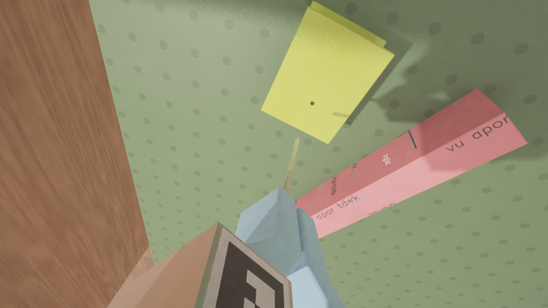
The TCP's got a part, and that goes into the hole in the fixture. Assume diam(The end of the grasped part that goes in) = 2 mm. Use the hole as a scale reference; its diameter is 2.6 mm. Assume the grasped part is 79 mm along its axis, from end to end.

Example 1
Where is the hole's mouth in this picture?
[312, 103]
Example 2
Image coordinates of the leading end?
[298, 137]
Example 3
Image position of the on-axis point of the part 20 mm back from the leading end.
[292, 162]
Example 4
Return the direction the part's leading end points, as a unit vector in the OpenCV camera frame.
[0.21, -0.59, 0.78]
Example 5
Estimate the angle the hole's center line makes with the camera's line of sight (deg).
25
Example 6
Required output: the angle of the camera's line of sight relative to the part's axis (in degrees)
33
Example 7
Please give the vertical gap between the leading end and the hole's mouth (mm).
32
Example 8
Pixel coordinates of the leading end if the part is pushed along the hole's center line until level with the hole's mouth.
[305, 107]
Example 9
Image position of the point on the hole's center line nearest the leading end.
[306, 132]
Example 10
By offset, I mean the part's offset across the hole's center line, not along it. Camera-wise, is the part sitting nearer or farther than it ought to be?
farther
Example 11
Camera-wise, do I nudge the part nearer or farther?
nearer
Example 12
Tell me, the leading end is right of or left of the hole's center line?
left
